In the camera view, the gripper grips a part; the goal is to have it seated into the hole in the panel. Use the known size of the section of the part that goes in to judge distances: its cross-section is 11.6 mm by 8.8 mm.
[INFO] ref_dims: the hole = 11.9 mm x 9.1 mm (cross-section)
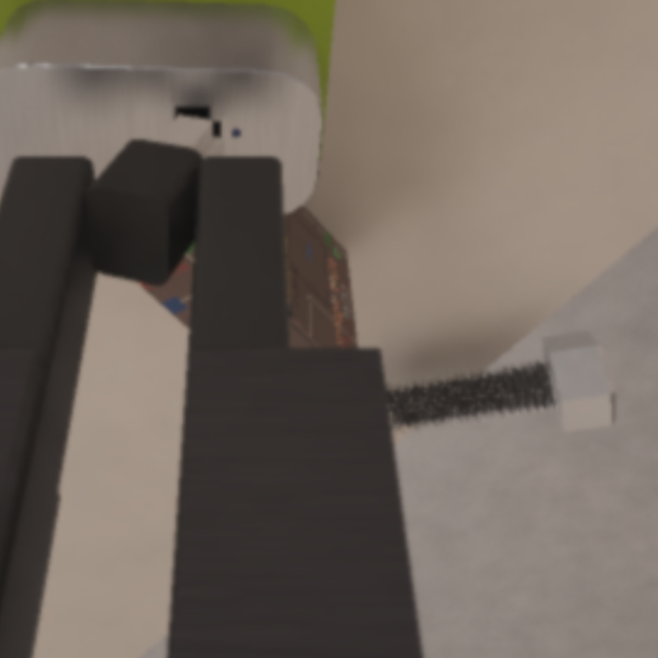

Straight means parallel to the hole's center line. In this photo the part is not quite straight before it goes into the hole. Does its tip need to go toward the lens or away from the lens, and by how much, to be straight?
Toward the lens, 6°

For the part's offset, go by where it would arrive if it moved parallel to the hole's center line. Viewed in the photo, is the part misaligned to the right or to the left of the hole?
Right

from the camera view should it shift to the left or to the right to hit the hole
to the left

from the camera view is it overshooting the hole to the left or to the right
to the right

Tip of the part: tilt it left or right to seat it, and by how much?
Left by 18°

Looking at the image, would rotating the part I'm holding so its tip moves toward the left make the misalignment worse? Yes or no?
No

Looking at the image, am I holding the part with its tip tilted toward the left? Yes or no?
No

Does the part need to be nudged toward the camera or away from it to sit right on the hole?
Away from it
